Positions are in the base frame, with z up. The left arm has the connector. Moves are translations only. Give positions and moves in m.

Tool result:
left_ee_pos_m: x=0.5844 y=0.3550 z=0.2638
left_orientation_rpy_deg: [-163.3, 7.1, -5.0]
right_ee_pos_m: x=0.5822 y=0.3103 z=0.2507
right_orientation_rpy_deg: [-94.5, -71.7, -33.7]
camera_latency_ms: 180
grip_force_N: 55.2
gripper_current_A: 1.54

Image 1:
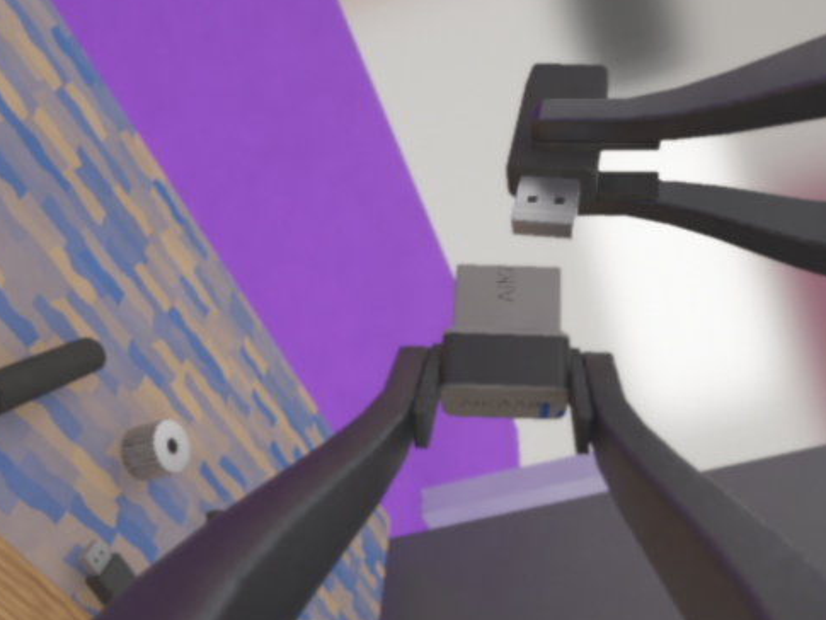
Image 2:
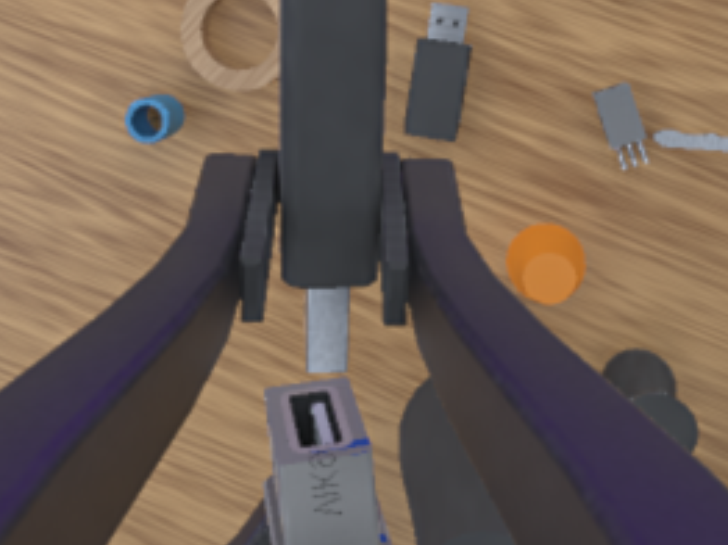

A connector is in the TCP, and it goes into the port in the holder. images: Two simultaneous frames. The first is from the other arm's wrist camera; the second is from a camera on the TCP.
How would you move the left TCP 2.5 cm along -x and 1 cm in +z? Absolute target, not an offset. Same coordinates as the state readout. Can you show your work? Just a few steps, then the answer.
Now at x=0.5844 y=0.3550 z=0.2638
Move by x=-0.0250 y=0.0000 z=0.0100
x: 0.5844 - 0.0250 = 0.5594
y: 0.3550 + 0.0000 = 0.3550
z: 0.2638 + 0.0100 = 0.2738
So: x=0.5594 y=0.3550 z=0.2738
